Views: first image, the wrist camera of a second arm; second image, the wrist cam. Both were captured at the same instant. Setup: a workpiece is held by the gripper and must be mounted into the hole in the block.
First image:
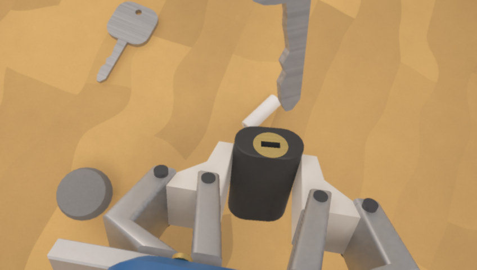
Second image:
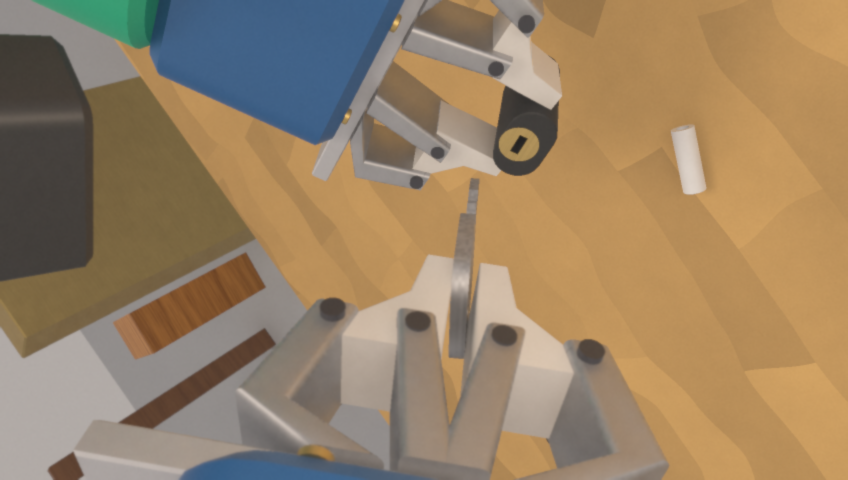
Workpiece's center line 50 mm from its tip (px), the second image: x=460, y=304
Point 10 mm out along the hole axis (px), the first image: x=275, y=123
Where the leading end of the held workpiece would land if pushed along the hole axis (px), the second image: x=484, y=130
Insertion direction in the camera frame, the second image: [0.18, -0.68, 0.71]
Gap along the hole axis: 26 mm
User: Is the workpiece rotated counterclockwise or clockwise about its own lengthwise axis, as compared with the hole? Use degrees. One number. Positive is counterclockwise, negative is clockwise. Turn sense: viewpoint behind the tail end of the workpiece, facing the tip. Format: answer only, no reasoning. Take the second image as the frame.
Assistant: 23
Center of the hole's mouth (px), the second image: x=518, y=144
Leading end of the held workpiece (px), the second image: x=475, y=181
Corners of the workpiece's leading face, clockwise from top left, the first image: x=281, y=106, x=288, y=104, x=292, y=109, x=285, y=111
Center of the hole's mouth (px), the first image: x=270, y=144
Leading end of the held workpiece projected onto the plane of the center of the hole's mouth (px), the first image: x=272, y=169
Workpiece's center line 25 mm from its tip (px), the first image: x=293, y=20
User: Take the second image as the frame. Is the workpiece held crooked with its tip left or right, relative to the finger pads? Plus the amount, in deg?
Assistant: 0°
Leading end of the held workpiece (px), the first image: x=286, y=108
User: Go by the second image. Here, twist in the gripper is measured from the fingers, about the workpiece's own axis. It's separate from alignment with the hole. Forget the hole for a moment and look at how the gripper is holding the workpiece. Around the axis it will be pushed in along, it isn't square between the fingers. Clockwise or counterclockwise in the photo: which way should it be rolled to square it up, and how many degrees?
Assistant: clockwise, 6 degrees
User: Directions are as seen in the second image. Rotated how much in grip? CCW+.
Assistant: +6°
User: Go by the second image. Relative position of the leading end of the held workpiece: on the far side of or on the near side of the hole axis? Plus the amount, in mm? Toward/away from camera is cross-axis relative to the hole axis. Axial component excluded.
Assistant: Near side, 4 mm
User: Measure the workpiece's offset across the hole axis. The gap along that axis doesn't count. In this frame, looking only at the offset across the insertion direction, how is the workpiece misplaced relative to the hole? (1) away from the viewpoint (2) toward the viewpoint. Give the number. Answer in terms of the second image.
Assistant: 2
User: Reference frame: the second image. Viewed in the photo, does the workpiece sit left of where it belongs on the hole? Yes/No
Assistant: Yes
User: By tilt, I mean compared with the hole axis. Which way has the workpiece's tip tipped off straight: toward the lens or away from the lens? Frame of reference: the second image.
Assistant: Away from the lens, by 6°.
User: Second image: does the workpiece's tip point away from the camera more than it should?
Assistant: yes
